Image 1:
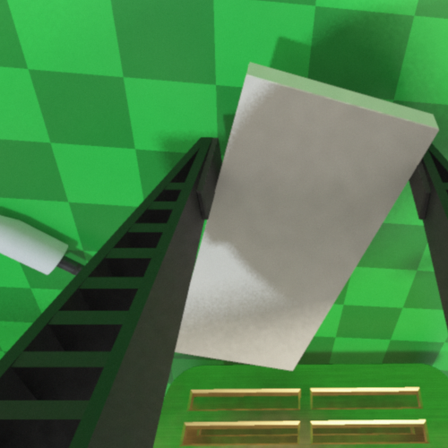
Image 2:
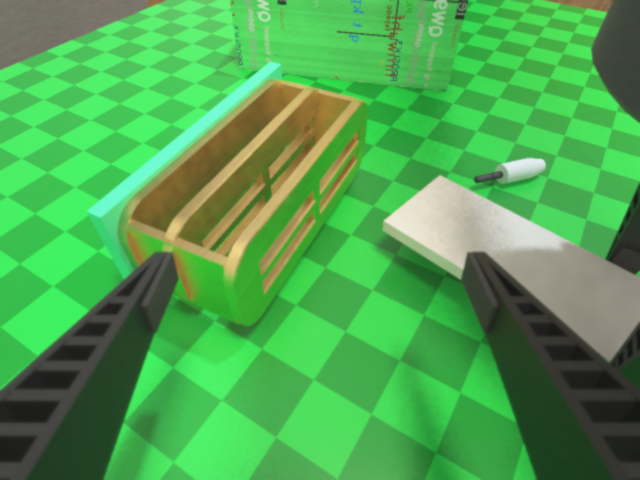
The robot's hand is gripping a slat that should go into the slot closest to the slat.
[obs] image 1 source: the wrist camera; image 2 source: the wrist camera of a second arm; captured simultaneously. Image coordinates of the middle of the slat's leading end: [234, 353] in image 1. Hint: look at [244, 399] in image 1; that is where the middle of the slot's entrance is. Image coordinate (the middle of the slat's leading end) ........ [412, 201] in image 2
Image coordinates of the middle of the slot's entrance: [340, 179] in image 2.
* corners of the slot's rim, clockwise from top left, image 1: [192, 391], [298, 390], [298, 407], [189, 408]
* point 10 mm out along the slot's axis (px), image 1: [241, 385]
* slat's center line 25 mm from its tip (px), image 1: [254, 309]
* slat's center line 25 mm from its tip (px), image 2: [468, 233]
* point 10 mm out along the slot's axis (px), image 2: [362, 186]
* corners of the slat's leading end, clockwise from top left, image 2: [383, 220], [439, 175], [437, 184], [382, 230]
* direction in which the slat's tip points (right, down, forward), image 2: [-0.72, -0.51, 0.47]
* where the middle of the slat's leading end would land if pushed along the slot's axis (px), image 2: [340, 179]
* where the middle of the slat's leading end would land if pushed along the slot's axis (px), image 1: [244, 399]
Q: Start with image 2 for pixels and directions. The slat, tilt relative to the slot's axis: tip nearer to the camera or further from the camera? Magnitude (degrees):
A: 14 deg further
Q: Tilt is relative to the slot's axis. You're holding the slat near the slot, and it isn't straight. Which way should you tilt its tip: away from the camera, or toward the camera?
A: toward
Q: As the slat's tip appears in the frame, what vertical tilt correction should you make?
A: Tip tilted down
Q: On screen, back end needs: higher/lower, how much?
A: Higher, 12°
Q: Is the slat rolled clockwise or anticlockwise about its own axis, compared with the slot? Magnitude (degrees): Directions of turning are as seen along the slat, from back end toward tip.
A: 1 deg clockwise
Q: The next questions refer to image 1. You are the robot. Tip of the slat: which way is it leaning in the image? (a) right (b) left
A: b
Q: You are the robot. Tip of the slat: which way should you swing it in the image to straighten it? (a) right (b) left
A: a
